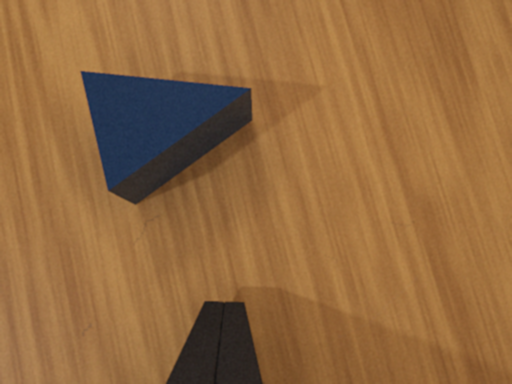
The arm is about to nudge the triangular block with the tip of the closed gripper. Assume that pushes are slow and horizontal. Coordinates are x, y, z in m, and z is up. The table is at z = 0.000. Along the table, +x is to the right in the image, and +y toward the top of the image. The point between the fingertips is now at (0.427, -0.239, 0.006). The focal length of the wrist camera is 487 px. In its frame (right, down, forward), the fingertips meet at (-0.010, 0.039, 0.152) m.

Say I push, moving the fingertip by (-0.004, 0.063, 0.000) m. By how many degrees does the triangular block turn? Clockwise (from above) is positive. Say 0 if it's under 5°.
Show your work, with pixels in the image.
The push goes from (225, 316) to (214, 123).
In the image, it goes mostly up.
The center of mass is at (157, 130). Projected to the push's height, it's at (163, 138).
The push's line passes right of the center of mass.
Pushing up, right of the center of mass, turns it counterclockwise.
Answer: -30

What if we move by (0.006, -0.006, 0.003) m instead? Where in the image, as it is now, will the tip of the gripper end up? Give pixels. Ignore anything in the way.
(243, 336)

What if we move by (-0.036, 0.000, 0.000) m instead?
(109, 316)
